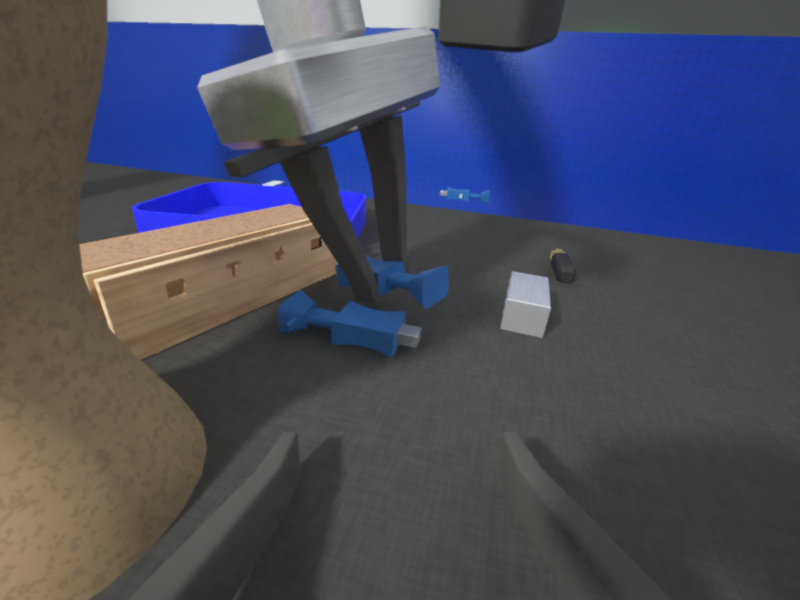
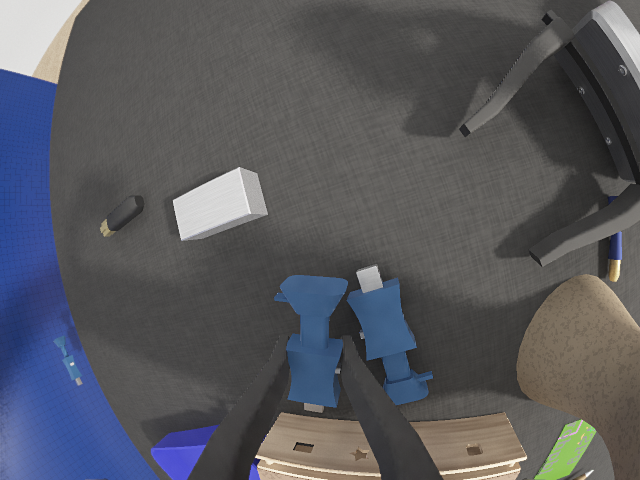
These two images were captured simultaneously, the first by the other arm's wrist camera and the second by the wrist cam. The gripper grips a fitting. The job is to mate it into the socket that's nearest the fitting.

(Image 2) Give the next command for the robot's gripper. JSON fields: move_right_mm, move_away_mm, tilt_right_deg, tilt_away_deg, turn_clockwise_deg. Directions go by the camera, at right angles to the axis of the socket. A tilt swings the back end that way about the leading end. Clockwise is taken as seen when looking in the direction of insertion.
{"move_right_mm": -8.2, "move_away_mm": -6.9, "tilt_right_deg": -2, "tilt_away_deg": 9, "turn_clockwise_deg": 1}
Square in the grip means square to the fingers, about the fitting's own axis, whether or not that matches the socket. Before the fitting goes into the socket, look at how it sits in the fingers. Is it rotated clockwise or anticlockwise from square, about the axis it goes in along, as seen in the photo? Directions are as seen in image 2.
It's rotated clockwise from square.
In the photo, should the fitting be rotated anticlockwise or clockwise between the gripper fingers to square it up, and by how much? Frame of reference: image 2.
It should be rotated 13.0° anticlockwise between the fingers.
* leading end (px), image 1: (340, 267)
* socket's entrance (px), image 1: (316, 243)
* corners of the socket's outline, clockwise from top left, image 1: (310, 240), (321, 236), (321, 246), (311, 250)
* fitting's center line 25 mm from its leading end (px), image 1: (369, 273)
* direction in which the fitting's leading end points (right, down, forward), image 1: [-0.80, -0.19, 0.57]
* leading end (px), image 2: (314, 407)
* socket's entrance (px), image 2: (303, 447)
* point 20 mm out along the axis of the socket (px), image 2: (300, 423)
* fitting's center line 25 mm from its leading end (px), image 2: (314, 374)
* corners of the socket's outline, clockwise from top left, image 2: (296, 441), (314, 444), (310, 453), (292, 450)
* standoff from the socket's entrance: 26 mm
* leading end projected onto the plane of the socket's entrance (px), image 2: (317, 438)
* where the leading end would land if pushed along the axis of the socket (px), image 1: (311, 258)
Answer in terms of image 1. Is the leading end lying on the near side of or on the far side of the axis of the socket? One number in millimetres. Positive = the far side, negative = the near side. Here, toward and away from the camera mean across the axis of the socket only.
-1
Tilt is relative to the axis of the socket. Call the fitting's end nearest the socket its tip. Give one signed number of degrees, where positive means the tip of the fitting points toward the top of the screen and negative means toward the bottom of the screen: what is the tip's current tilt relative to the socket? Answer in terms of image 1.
-4.9
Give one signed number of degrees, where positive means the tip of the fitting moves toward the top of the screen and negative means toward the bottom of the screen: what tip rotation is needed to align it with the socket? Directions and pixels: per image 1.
4.9
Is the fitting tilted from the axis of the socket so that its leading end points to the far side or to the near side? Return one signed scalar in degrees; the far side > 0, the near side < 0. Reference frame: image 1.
+8.3
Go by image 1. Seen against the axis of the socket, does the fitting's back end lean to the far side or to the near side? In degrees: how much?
8.3° to the near side
